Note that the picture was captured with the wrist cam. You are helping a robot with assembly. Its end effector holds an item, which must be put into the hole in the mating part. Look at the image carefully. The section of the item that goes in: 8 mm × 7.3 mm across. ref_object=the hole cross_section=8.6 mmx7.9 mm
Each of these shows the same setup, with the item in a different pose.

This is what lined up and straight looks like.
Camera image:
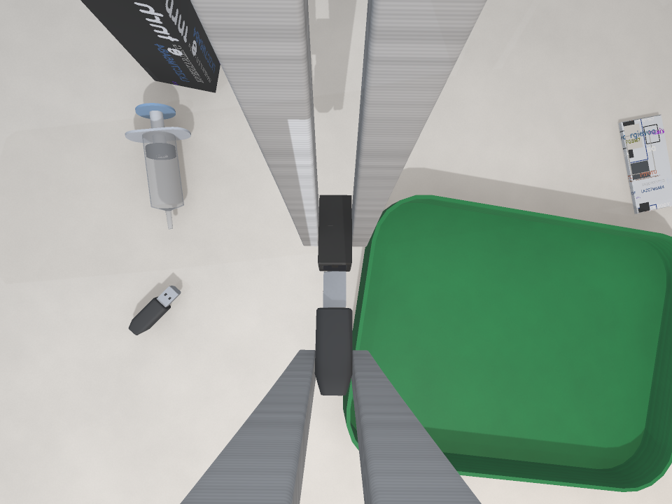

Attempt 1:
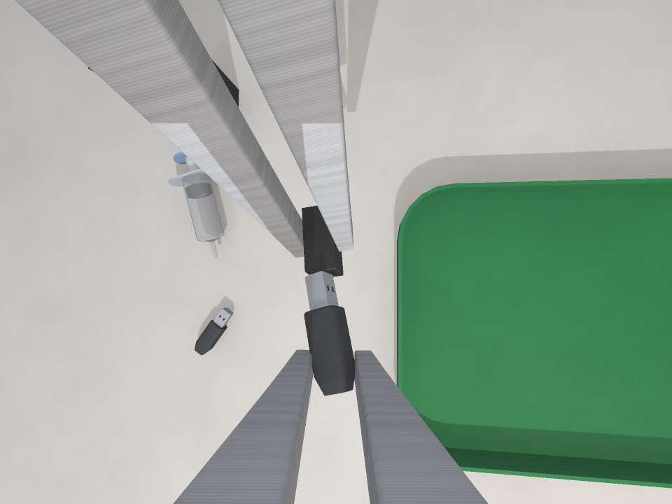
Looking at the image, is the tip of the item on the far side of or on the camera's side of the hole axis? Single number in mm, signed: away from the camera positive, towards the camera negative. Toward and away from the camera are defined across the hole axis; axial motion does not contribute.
-4.4
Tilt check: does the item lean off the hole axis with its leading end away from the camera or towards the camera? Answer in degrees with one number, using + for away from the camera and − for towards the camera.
2
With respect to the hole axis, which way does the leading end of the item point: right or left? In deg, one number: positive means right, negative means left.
-6
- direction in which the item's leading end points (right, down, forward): [-0.18, -0.93, 0.32]

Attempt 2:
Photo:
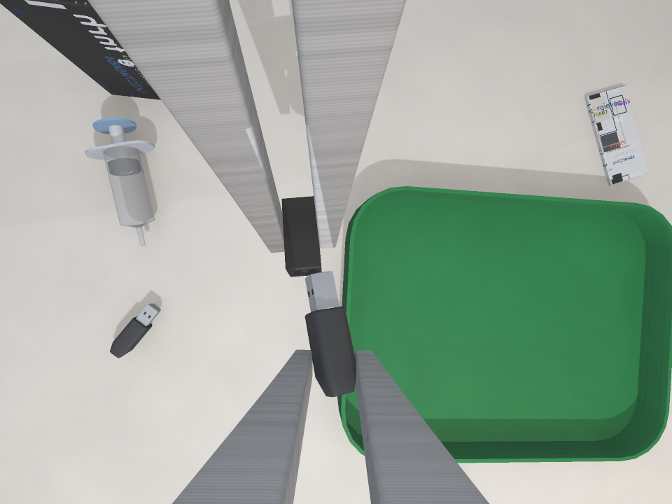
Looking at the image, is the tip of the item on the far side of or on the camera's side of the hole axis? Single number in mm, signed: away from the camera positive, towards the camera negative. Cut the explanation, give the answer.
2.4
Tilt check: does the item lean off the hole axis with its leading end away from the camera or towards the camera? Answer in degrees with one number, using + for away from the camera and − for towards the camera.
0
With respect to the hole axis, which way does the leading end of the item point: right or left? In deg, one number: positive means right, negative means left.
-6
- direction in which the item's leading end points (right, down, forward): [-0.19, -0.95, 0.24]

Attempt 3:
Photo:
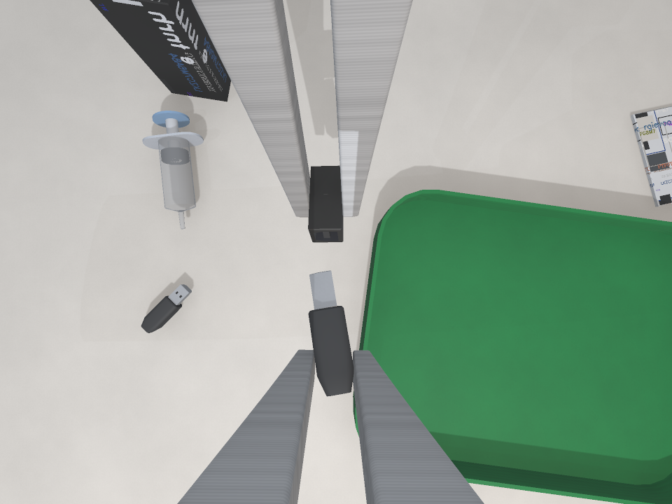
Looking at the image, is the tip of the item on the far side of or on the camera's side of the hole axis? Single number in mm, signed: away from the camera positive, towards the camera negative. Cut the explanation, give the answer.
3.4
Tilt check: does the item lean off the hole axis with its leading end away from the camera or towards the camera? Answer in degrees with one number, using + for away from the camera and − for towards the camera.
-3
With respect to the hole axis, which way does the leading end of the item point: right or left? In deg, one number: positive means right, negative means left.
-10
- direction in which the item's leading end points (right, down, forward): [-0.16, -0.95, 0.28]

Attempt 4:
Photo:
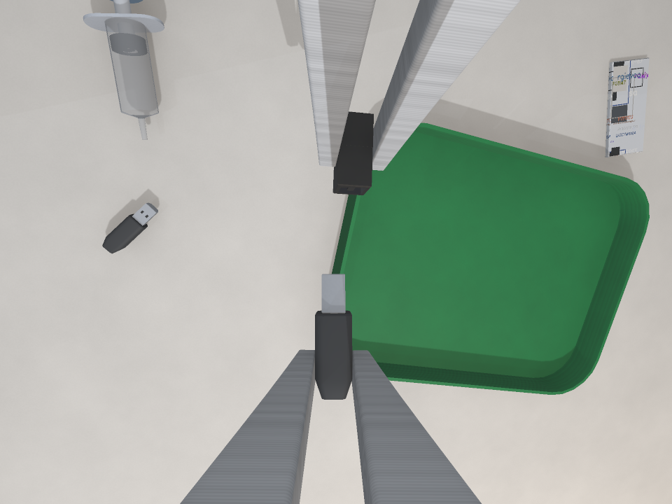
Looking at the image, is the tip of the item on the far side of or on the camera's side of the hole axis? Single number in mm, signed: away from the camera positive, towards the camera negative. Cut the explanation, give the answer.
-2.6
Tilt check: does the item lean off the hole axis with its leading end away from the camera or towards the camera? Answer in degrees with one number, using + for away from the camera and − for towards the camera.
-1
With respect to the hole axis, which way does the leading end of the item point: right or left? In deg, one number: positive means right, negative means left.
-2
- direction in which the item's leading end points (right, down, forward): [0.00, -1.00, 0.06]

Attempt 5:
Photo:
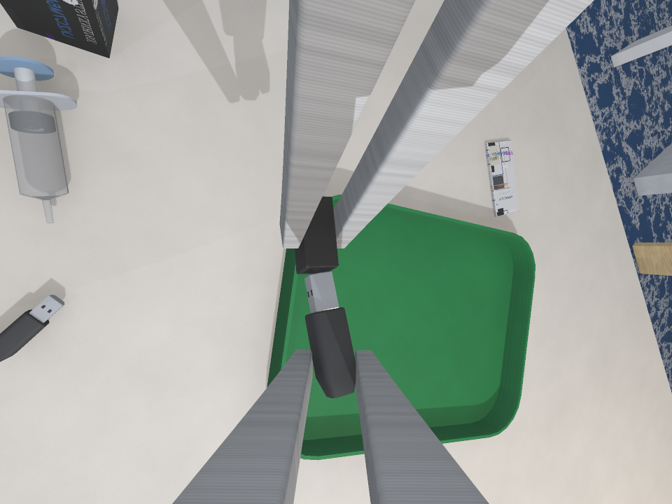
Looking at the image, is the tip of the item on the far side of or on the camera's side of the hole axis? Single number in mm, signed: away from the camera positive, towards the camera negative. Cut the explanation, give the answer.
-0.1
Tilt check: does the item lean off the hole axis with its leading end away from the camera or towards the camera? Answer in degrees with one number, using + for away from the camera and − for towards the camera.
-2
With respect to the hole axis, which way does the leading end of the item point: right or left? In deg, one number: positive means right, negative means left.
-6
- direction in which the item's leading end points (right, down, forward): [-0.20, -0.96, 0.19]

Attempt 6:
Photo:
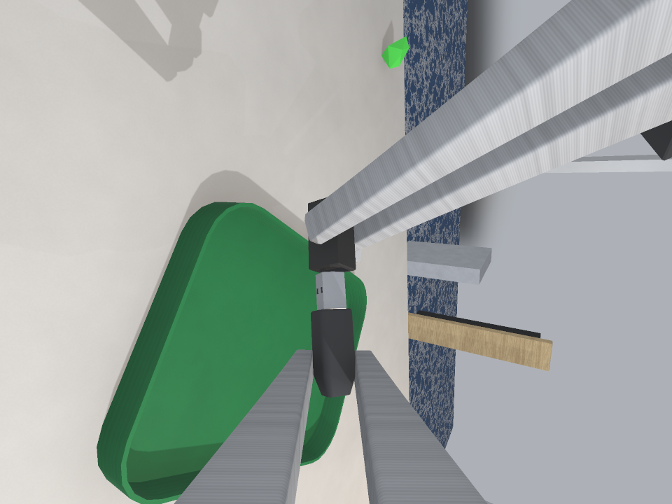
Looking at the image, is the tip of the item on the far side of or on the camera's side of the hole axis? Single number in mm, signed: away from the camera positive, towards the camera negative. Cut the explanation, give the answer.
-0.6
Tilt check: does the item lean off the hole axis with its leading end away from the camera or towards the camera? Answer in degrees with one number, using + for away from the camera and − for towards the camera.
-5
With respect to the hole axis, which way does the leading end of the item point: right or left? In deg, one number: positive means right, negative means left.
-2
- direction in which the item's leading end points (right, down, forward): [-0.06, -0.98, 0.21]

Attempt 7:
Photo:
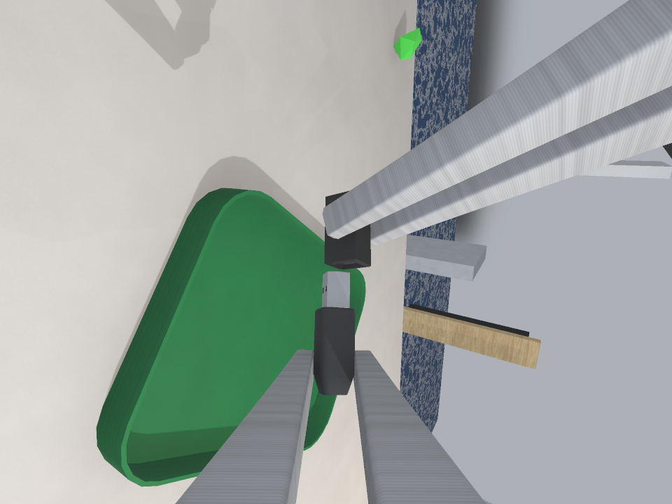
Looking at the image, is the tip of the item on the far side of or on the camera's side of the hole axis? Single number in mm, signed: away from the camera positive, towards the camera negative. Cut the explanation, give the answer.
1.9
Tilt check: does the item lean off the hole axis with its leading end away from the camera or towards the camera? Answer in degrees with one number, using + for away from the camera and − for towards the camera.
1
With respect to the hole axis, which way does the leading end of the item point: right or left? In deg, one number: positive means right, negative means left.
1
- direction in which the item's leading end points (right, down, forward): [0.02, -0.96, 0.28]
